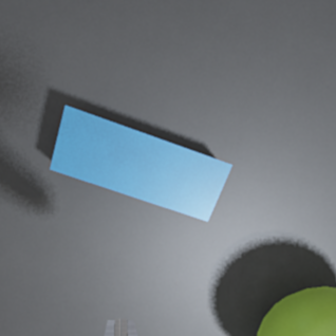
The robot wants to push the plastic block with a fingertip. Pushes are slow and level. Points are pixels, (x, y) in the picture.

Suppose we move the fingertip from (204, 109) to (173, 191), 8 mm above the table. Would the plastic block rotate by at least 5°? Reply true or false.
true
